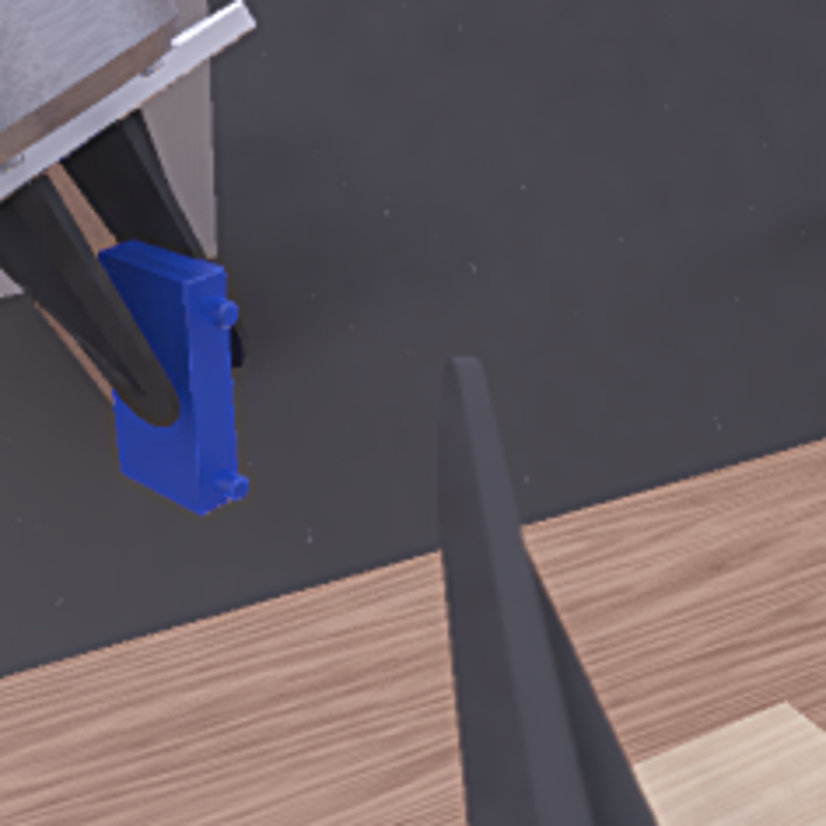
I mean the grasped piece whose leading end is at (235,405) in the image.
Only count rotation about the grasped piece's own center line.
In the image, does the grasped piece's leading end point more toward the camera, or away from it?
Toward
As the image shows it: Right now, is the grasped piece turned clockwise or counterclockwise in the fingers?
Clockwise
